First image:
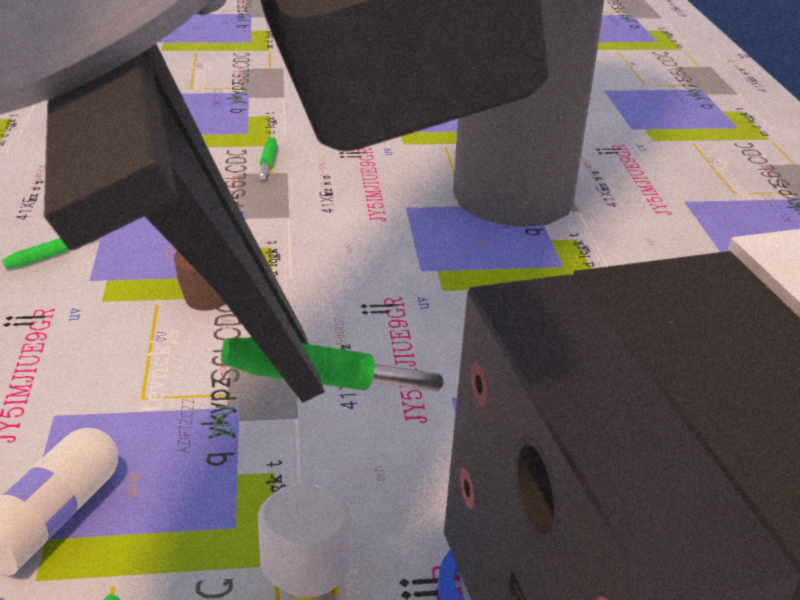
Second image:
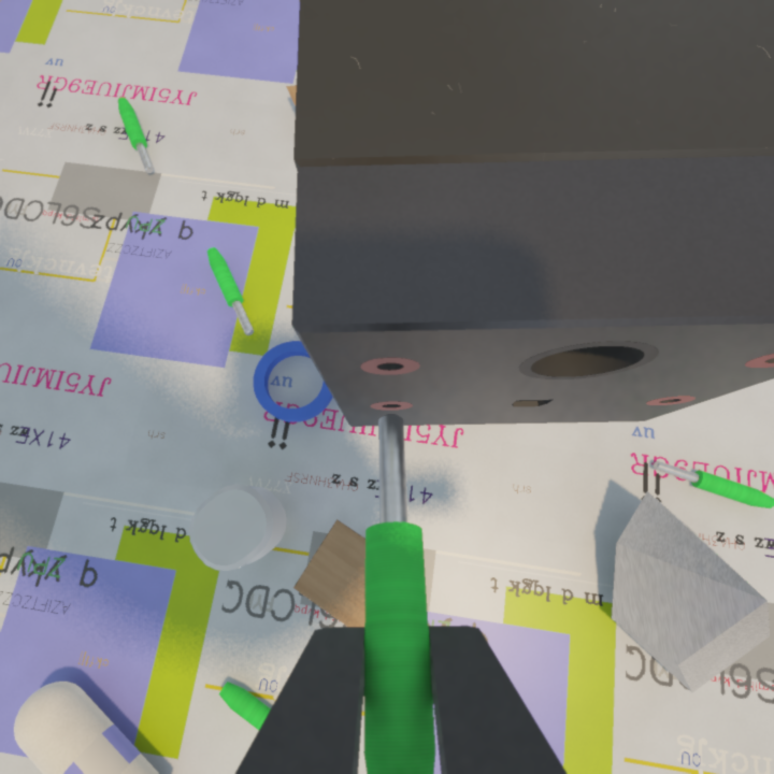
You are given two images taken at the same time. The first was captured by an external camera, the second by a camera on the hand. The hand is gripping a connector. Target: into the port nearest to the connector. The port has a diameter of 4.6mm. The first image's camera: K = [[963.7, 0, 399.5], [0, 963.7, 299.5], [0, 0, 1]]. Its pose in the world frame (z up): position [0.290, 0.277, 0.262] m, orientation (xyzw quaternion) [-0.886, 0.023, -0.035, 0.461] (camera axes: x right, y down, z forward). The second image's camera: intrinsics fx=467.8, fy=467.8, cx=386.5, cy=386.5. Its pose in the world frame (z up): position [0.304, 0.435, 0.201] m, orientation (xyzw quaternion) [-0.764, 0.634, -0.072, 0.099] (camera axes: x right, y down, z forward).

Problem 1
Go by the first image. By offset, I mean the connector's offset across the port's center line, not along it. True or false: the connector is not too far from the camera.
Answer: True
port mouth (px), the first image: (479, 384)
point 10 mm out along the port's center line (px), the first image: (436, 390)
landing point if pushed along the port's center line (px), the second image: (390, 362)
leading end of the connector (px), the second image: (391, 418)
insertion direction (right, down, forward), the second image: [-0.02, -0.97, 0.24]
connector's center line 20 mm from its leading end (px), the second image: (394, 545)
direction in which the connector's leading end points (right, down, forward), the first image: [0.88, 0.17, 0.44]
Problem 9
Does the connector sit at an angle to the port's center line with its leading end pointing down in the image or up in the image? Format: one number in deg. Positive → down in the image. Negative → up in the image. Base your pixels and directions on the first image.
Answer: 15
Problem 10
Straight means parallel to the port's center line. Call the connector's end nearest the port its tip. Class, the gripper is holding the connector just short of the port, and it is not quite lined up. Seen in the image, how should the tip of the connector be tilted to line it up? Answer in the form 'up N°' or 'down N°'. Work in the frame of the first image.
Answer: up 15°
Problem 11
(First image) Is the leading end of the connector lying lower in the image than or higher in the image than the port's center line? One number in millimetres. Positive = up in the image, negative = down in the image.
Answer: 1.6
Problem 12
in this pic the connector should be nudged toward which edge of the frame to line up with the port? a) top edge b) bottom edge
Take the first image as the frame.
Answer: b
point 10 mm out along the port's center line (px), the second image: (391, 425)
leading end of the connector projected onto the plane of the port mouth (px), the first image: (479, 376)
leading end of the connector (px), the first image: (440, 382)
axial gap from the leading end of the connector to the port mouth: 9.2 mm
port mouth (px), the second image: (390, 366)
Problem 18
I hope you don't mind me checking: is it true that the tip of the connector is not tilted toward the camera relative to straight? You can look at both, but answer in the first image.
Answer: Yes
